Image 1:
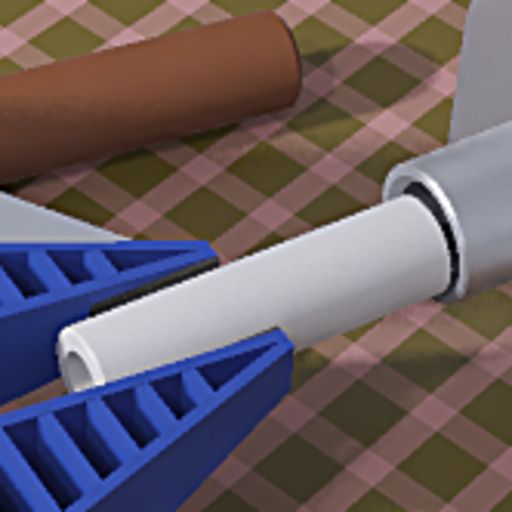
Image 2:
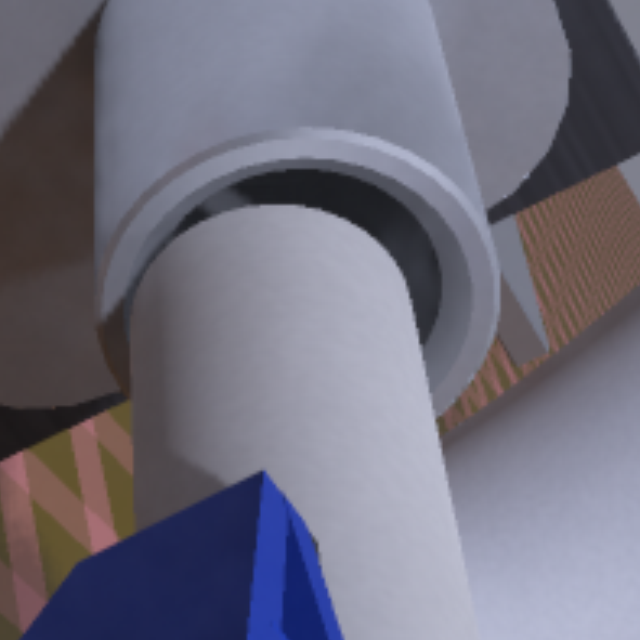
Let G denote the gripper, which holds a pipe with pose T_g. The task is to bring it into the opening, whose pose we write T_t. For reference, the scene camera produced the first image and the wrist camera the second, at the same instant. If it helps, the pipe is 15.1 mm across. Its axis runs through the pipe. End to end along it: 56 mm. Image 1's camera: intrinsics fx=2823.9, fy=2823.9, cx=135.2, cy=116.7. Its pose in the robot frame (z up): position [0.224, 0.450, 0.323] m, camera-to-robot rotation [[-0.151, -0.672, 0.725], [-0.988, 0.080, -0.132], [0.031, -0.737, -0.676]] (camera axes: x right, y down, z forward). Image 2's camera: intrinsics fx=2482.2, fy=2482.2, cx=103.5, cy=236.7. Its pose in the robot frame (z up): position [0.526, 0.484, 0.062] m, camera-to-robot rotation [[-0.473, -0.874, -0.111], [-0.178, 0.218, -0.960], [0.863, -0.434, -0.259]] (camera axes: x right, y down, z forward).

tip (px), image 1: (421, 244)
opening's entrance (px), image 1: (422, 235)
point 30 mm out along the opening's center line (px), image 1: (246, 306)
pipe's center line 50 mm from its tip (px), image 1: (121, 364)
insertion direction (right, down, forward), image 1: [0.87, -0.32, 0.38]
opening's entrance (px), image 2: (298, 309)
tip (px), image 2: (270, 326)
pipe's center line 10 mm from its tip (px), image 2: (283, 435)
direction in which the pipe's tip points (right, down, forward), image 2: [0.00, -0.52, 0.86]
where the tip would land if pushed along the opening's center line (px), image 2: (270, 324)
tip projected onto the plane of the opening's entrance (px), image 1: (422, 244)
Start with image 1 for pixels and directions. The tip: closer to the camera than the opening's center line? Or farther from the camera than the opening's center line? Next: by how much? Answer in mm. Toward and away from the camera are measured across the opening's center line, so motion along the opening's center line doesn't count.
farther, 1.3 mm
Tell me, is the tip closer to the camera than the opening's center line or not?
no
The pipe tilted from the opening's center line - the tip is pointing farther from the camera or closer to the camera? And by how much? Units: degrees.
0°
